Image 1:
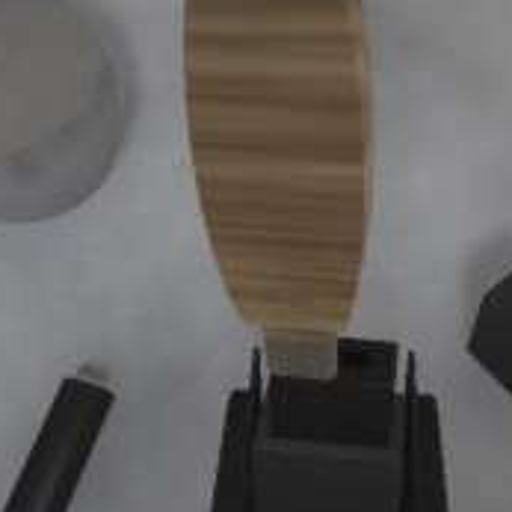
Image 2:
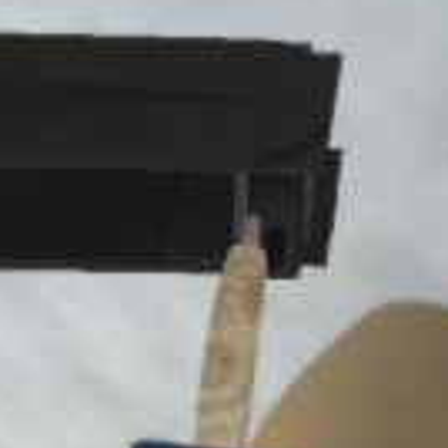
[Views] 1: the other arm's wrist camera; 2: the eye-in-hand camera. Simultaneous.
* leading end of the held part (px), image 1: [302, 370]
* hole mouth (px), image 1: [335, 356]
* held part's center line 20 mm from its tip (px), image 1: [288, 188]
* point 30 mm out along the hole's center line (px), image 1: [349, 46]
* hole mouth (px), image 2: [274, 249]
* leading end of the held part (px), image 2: [252, 235]
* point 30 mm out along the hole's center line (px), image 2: [274, 446]
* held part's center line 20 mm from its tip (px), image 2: [232, 355]
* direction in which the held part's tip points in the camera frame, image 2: [0.15, -0.80, 0.58]
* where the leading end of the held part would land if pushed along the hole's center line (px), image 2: [252, 233]
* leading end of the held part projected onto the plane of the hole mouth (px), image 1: [302, 373]
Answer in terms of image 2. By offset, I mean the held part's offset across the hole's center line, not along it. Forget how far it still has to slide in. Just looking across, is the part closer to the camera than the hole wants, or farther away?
closer
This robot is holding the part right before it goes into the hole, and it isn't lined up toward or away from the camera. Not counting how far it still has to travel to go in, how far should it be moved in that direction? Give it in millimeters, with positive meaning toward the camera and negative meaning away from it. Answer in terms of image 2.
-2.8 mm
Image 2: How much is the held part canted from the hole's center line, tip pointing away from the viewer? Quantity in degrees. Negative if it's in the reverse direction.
3
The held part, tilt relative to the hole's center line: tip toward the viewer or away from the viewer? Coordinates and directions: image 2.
away
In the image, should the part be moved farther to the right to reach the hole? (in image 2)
Yes
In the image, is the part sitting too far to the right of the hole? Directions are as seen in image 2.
No
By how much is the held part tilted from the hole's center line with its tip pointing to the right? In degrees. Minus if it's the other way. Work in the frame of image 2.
6
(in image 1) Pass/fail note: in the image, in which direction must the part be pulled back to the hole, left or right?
Right
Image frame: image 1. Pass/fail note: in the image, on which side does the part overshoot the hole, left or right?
Left
